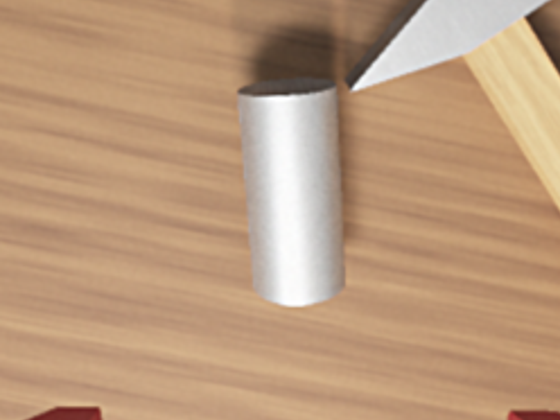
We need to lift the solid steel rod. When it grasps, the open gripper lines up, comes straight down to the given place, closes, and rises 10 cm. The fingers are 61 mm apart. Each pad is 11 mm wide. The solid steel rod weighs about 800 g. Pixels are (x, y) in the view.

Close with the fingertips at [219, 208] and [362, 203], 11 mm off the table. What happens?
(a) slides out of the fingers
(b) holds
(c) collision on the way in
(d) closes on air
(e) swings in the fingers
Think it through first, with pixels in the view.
Way in: clear.
The fingers overlap it by 28 mm from their tips.
Width at the pads: 39 mm
Once gripped, the pads press on it head-on.
Weight: about 800 g
Center of mass: [293, 188], 10 mm horizontally from the middle of where it's gripped
The pads can hold that.
Answer: b
